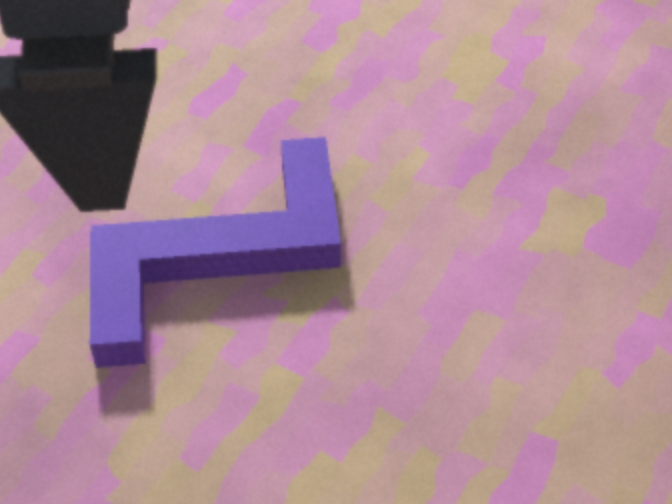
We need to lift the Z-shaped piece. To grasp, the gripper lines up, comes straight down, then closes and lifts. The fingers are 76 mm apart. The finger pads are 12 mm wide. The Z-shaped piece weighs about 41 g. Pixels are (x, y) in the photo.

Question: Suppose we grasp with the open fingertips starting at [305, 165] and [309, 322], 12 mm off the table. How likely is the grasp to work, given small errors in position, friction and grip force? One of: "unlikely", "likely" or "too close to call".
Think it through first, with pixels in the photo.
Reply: Way in: a finger hits the Z-shaped piece at [293, 161].
Answer: unlikely
